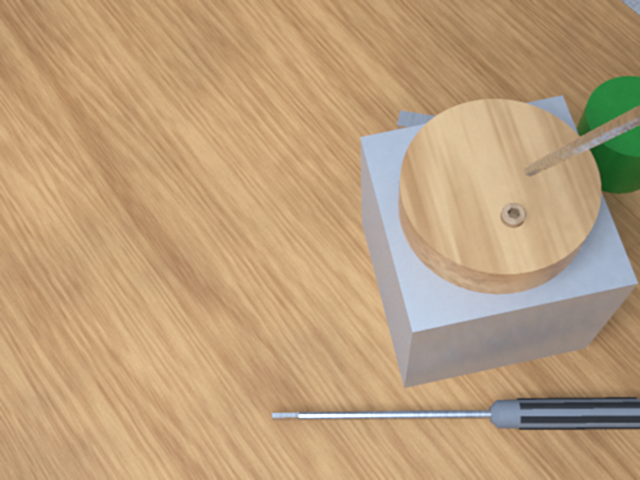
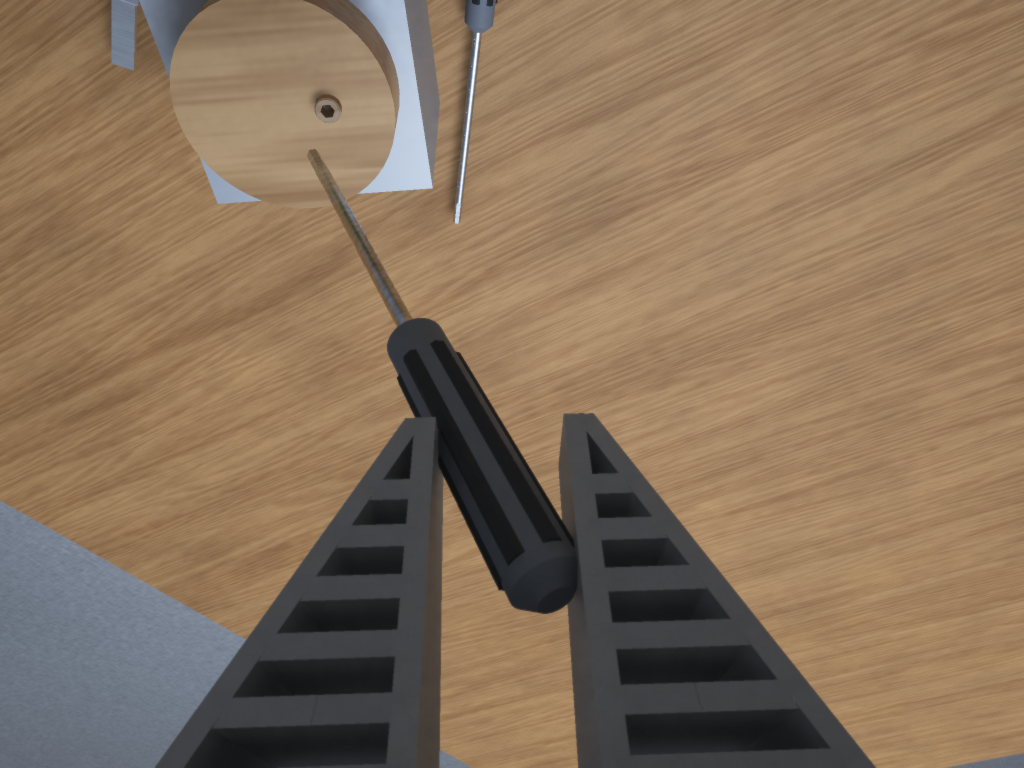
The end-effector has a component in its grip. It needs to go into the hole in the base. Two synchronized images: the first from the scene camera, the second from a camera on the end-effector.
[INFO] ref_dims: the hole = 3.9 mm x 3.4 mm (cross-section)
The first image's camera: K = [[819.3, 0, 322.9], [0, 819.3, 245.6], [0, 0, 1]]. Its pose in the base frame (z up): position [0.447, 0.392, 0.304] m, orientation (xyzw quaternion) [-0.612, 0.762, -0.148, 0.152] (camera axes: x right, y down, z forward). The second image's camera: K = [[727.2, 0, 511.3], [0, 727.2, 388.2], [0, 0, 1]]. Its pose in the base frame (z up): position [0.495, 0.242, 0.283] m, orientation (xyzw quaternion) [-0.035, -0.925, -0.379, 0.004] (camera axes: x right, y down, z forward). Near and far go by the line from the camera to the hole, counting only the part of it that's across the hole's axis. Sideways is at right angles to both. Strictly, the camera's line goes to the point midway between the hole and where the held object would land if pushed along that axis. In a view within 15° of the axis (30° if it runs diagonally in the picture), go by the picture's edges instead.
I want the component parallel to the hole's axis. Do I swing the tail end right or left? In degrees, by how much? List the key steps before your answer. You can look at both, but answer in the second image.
Tip at [313, 154]
50 mm back along its center line: [366, 252]
If it were straight, that would be at [273, 271]
The difference has a component of 81.0 px right
At about 5.17 px/mm, that's 81.0 / 5.17 = 15.7 mm
Its tail end leans asin(15.7 / 50) = 18° that way, so its tip points left
Answer: Left, 18°

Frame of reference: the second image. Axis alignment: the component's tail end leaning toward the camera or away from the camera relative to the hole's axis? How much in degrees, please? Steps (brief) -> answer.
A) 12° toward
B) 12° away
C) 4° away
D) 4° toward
Tip at [313, 154]
50 mm back along its center line: [366, 252]
If it were straight, that would be at [273, 271]
The difference has a component of 40.0 px toward the camera
At about 4.0 px/mm, that's 40.0 / 4.0 = 10.0 mm
Its tail end leans asin(10.0 / 50) = 12° that way, so its tip points away from the camera
Answer: A

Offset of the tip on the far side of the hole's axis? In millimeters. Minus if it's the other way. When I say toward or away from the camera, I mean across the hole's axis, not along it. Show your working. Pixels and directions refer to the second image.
The second image: tip at [313, 154], hole at [327, 111]
The first image: tip at [529, 170], hole at [513, 213]
Let g be the gap along the axis, d the offset away from the second image's camera, and s the offset to the right in the second image
s ≈ 0.1 mm
In the second image it looks 11.0 mm out along the axis: 0.44 g + 0.9 d = 11.0
In the first image it looks 11.9 mm out along the axis: 0.47 g - 0.06 d - 0.88 s = 11.9
Solving: g = 25.5 mm, d = -0.2 mm
Answer: -0.2
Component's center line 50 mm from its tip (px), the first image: [600, 135]
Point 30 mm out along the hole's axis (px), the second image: [309, 163]
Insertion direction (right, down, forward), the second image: [-0.03, -0.70, 0.71]
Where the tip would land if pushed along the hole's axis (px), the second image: [327, 111]
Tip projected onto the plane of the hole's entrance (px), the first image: [514, 213]

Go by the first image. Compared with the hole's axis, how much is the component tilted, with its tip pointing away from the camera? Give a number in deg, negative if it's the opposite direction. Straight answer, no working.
18

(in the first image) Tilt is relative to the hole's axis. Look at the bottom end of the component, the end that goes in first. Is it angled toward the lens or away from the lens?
away
